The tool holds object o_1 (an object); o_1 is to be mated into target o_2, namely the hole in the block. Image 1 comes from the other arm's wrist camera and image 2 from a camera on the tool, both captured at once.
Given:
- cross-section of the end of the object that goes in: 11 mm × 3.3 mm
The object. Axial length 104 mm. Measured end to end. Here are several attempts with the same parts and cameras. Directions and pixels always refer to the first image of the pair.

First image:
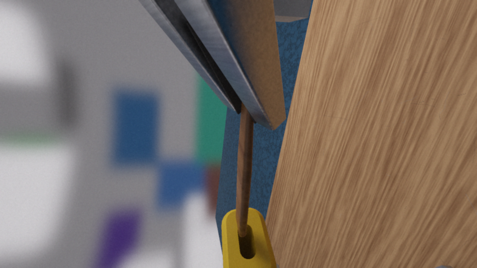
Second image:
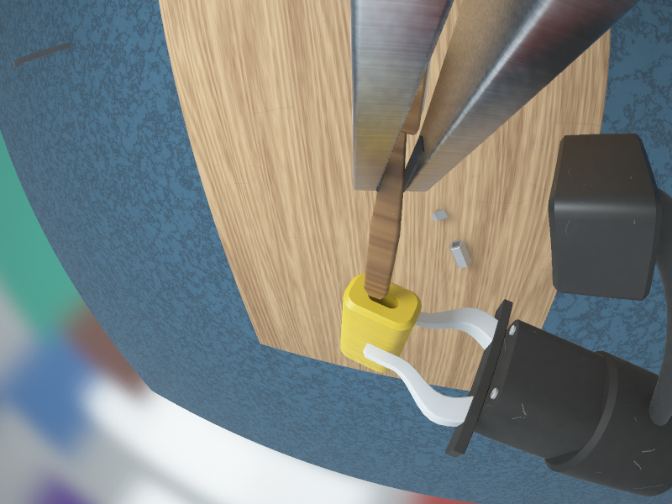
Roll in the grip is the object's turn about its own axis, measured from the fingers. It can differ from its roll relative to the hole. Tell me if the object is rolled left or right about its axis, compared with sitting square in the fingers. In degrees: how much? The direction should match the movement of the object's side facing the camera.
Left, 25°

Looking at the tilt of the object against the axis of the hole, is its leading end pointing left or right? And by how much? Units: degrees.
Left, 3°

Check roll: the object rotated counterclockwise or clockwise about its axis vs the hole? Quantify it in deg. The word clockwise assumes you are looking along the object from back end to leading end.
Counterclockwise, 3°

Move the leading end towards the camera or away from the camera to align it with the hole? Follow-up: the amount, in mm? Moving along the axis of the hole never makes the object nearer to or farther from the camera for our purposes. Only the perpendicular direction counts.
Towards, 3.2 mm

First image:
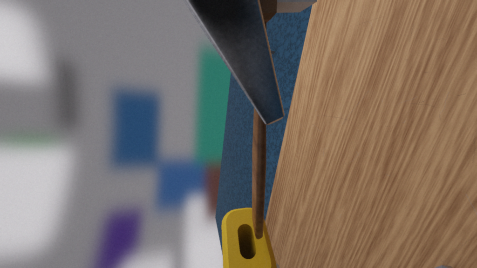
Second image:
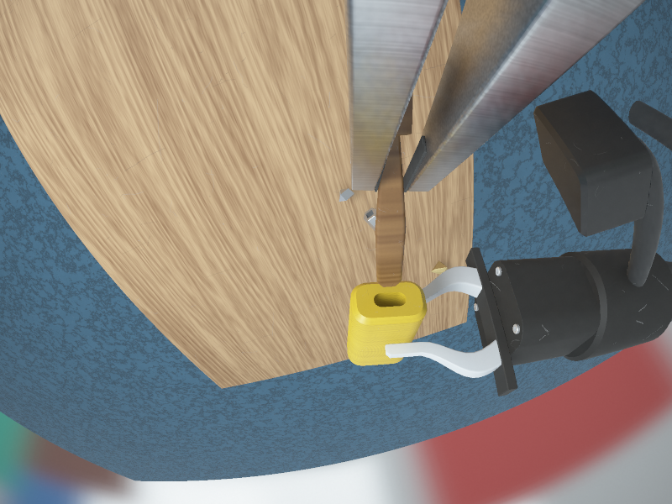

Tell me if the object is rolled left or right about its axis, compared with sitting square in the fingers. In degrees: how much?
0°

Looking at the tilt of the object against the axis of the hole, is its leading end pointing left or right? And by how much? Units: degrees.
Right, 2°

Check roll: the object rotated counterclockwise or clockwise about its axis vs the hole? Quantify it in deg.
Clockwise, 3°

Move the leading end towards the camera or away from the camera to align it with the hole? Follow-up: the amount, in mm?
Towards, 1.7 mm

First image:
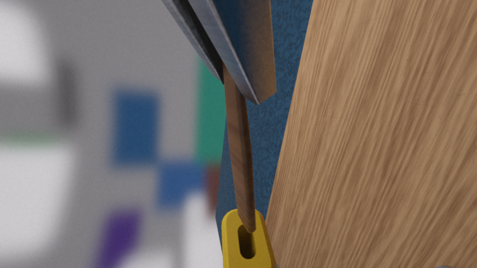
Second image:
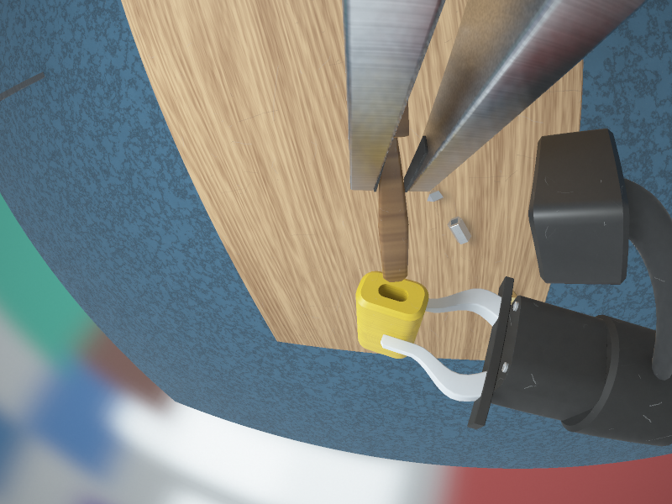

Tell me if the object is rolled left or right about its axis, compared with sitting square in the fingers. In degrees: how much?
0°

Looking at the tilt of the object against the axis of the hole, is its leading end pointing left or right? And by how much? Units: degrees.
Right, 4°

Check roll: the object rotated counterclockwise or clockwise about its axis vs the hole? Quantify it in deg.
Counterclockwise, 22°

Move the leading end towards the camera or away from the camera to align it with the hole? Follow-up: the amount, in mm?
Away, 0.1 mm
